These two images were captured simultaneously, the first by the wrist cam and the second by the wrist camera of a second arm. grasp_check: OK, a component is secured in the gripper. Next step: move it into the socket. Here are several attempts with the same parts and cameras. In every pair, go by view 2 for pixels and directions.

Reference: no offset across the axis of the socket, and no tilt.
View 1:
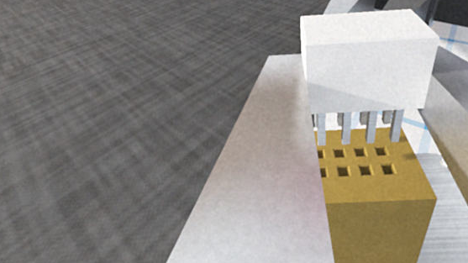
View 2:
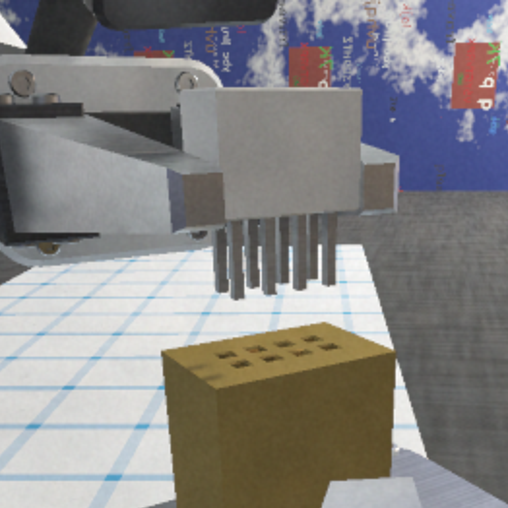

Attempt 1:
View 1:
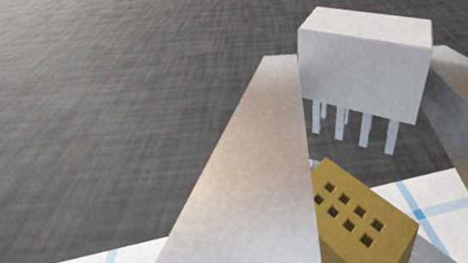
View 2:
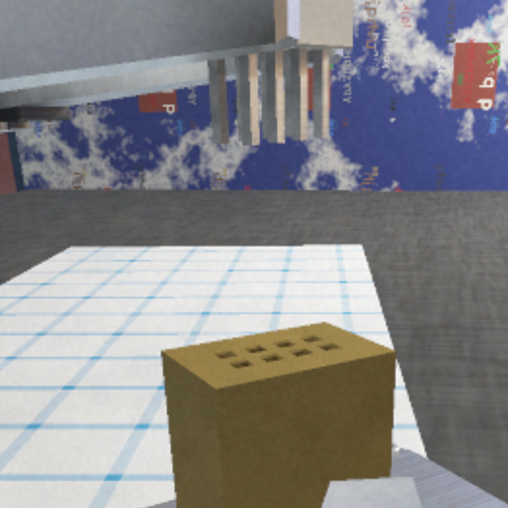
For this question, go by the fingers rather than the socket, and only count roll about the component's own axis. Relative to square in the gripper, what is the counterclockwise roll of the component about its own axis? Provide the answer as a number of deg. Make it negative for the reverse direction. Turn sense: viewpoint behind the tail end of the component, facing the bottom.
-23.6

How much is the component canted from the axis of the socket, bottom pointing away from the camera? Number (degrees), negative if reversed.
1.6

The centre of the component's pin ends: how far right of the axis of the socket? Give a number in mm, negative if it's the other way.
0.1

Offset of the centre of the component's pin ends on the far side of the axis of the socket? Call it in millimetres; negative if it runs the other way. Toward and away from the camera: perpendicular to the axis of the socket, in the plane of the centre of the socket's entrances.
-0.1

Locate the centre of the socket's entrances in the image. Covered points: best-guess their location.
[278, 350]

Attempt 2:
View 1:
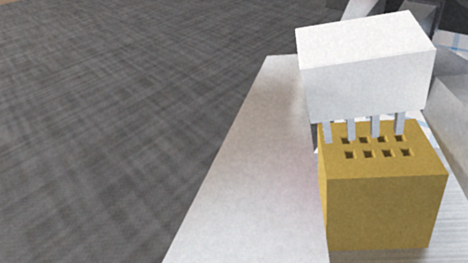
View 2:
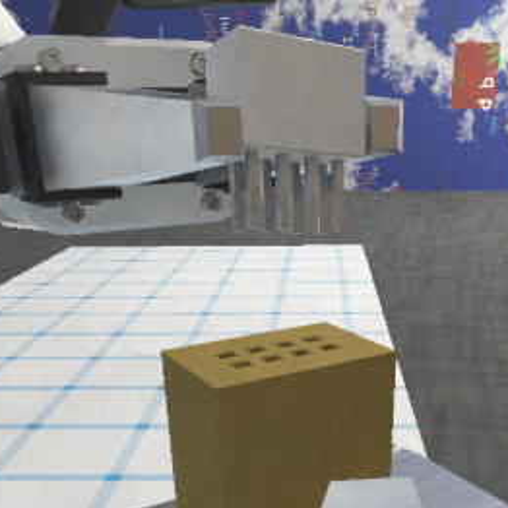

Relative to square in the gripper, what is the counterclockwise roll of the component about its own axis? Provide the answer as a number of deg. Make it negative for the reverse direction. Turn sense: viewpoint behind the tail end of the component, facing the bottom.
0.7

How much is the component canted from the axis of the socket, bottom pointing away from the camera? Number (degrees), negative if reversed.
-13.3

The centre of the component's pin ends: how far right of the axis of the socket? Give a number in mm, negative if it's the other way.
2.1

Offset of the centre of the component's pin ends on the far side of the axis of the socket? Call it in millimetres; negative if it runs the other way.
11.3

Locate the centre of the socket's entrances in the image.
[278, 350]

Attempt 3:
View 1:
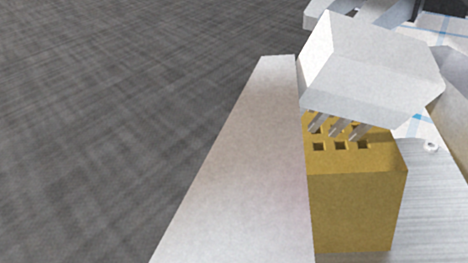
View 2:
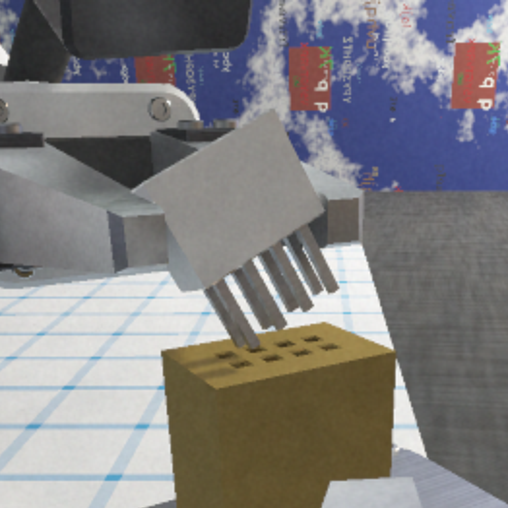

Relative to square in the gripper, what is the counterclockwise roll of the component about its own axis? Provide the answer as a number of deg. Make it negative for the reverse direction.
-4.2

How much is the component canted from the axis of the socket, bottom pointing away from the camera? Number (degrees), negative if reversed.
-1.3

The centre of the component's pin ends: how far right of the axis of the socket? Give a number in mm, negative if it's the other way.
1.6

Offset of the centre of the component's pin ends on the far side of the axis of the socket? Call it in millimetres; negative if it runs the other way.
0.7

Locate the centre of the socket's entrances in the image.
[278, 350]

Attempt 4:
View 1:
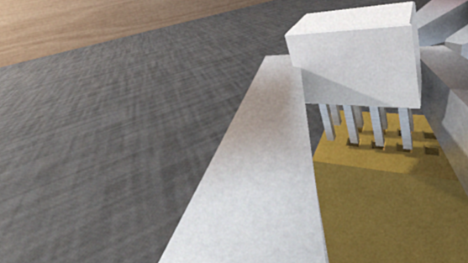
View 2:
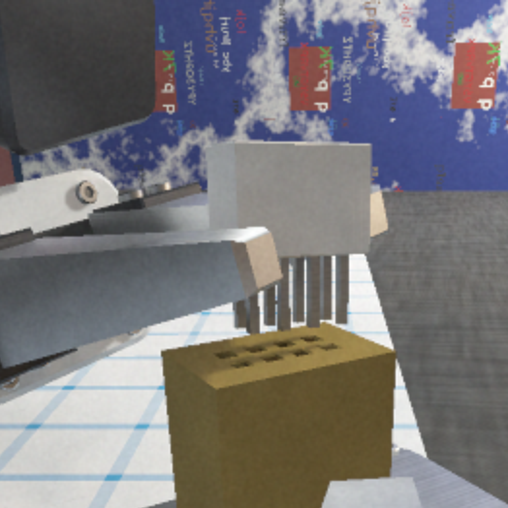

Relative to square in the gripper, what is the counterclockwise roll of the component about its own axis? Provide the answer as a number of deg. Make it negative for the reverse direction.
-25.4

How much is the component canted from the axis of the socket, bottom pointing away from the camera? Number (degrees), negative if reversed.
-5.8

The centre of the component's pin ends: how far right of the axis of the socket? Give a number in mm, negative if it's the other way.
2.2

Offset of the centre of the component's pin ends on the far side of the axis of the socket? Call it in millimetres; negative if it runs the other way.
4.3

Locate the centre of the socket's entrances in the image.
[278, 350]

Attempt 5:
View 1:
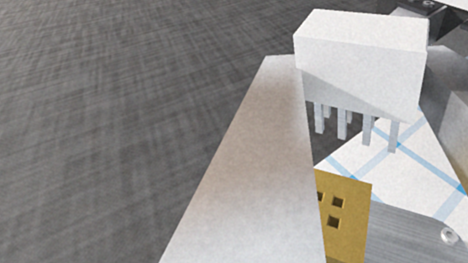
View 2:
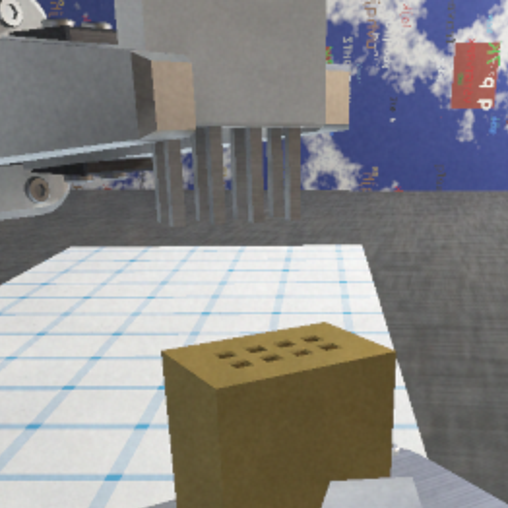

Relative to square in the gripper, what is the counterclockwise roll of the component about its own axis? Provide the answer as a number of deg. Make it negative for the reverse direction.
-25.3

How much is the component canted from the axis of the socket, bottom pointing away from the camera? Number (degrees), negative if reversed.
-2.3

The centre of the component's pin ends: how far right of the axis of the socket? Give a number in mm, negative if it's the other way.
-6.0

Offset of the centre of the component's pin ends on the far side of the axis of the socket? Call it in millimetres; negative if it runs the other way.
-10.8

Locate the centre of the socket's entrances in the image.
[278, 350]
